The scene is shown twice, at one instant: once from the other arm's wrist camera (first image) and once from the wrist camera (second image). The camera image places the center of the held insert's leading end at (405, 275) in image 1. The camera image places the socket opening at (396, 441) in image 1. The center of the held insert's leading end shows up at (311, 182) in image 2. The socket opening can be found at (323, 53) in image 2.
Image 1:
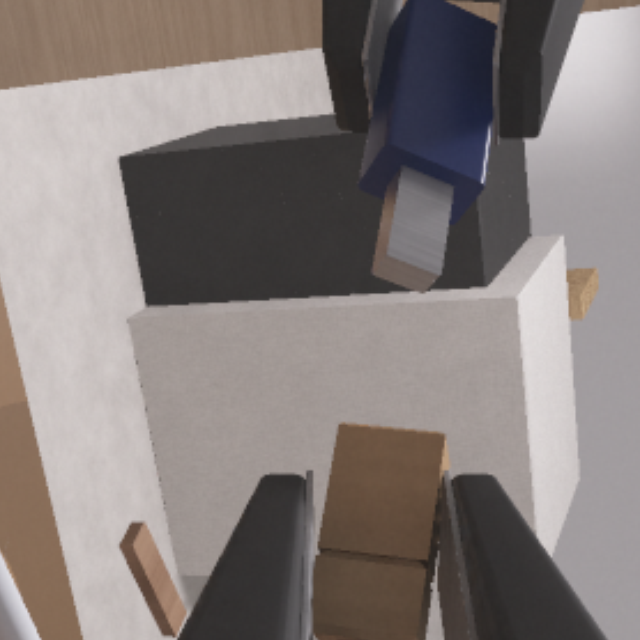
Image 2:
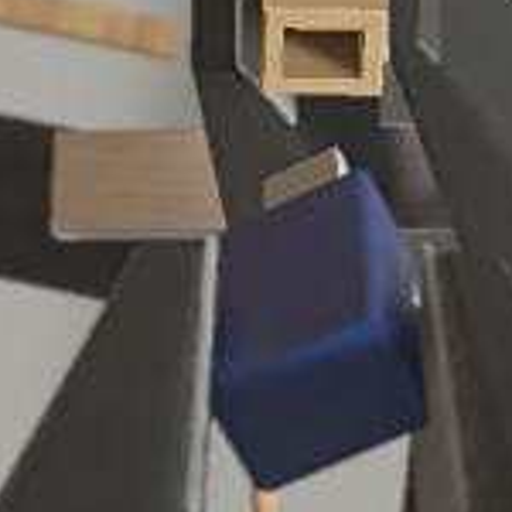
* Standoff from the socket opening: 20 mm
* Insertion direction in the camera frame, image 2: [0.02, -0.55, 0.83]
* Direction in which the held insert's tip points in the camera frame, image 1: [-0.16, 0.87, -0.47]
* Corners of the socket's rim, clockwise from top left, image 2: (283, 27), (365, 29), (362, 79), (281, 77)
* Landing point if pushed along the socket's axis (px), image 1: (380, 431)
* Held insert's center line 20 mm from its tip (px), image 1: (426, 149)
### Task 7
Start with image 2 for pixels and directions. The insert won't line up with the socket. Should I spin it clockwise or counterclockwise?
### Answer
Spin it 28.9° clockwise.
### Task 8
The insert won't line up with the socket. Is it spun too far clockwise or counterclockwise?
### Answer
It's spun 28.9° too far counterclockwise.
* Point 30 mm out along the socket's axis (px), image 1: (431, 214)
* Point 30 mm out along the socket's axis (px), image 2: (334, 219)
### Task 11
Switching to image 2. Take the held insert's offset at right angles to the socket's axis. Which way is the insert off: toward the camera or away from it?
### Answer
Away from the camera, 2 mm.
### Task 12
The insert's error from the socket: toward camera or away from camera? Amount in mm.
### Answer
Away from camera, 2 mm.
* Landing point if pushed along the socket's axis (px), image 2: (306, 76)
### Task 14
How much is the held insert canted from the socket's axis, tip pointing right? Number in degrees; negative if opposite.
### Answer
0.5
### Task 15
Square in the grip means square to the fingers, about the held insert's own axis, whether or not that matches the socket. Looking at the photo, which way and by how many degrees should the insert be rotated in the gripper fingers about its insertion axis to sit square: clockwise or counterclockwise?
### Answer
clockwise, 28.8°
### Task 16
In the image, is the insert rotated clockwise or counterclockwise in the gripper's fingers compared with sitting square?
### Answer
counterclockwise
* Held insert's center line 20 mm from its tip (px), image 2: (314, 277)
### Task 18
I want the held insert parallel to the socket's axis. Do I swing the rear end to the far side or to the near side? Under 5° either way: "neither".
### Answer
Far side
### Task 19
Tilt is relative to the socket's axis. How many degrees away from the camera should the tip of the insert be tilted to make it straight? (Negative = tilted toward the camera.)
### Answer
-9.5°
